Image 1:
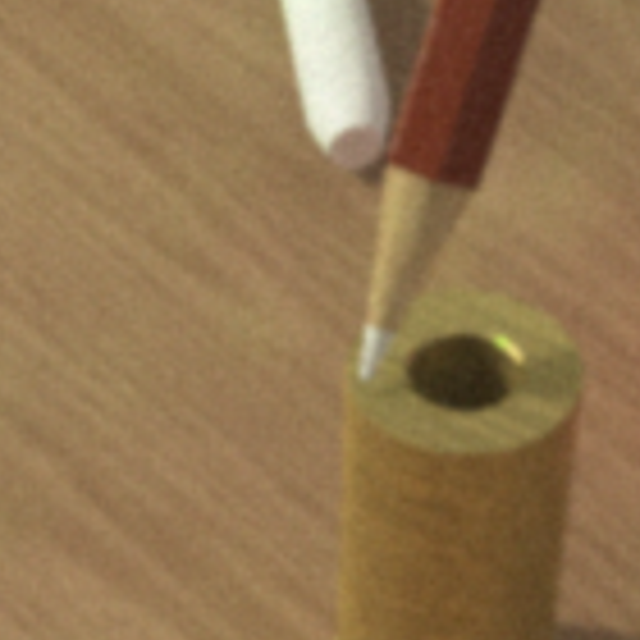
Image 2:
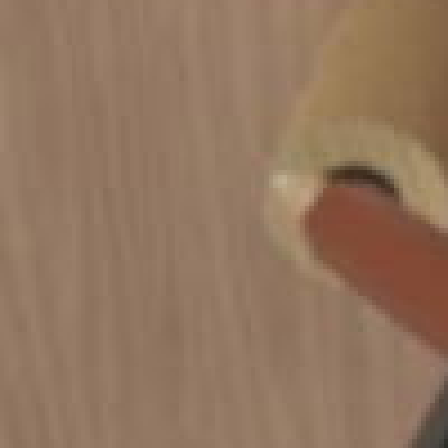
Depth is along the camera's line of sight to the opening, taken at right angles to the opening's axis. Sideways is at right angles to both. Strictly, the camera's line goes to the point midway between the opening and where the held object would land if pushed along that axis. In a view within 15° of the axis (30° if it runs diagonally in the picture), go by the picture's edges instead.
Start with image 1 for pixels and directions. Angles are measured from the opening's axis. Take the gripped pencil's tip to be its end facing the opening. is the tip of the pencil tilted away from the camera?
no
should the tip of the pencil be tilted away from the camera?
yes
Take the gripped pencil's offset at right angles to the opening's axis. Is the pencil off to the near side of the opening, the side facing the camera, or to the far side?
near
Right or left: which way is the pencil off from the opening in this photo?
It's off to the left.
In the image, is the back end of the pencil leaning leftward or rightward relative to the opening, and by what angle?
Rightward, 15°
